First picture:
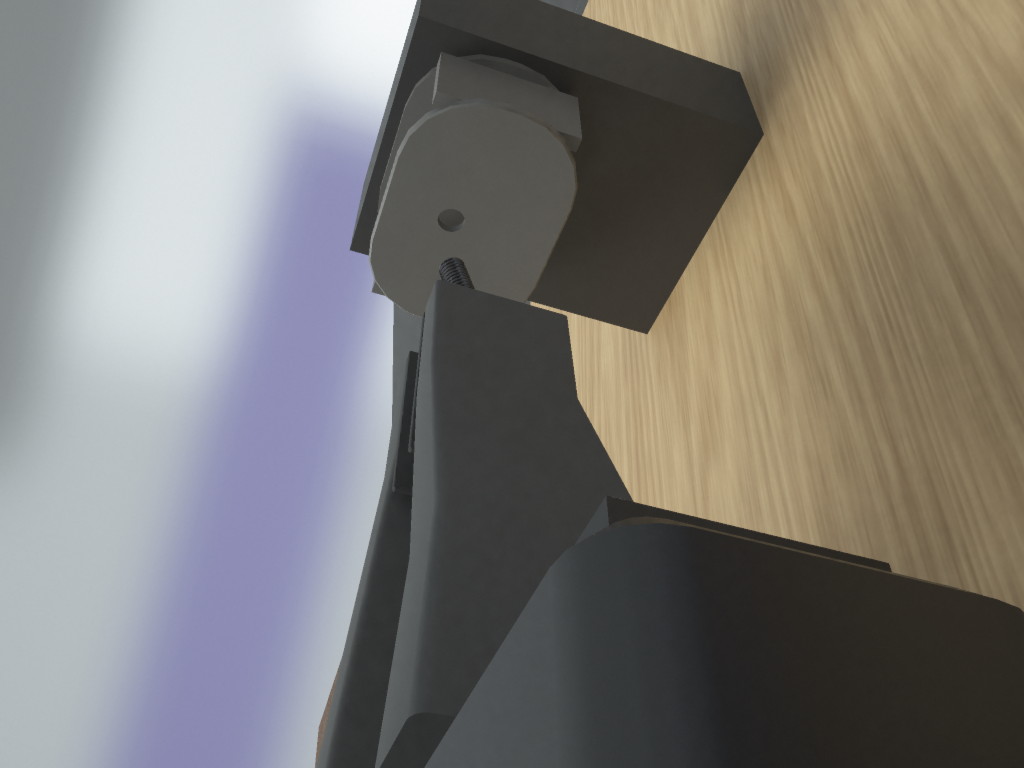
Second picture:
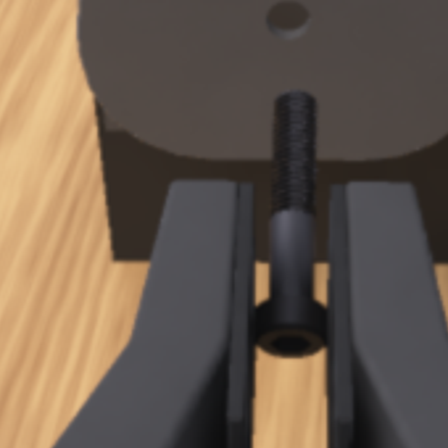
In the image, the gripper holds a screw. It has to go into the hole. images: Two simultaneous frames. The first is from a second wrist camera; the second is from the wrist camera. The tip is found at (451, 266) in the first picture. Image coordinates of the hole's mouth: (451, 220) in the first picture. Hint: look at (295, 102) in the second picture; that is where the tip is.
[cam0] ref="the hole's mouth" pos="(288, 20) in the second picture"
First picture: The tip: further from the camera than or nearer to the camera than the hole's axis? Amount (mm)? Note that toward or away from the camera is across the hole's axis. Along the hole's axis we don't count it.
0.8 mm nearer
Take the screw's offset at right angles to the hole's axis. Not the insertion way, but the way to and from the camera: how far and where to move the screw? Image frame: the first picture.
0.8 mm farther from the camera
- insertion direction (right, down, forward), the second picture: [0.01, -0.68, 0.73]
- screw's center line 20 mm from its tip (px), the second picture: (292, 257)
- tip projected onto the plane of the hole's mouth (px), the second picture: (296, 23)
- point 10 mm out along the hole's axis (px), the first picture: (448, 249)
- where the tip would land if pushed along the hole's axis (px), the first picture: (455, 217)
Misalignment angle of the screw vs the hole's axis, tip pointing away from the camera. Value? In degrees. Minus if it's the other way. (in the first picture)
-5
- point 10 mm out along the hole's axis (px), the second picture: (287, 66)
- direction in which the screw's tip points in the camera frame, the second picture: [0.02, -0.88, 0.47]
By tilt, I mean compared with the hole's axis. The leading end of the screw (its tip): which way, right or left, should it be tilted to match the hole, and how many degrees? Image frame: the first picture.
Right, 18°
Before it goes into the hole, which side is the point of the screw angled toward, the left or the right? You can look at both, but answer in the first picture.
It's angled toward the left.
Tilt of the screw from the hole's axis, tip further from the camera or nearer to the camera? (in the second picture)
nearer
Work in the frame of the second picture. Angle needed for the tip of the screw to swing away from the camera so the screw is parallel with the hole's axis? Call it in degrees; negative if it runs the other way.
19
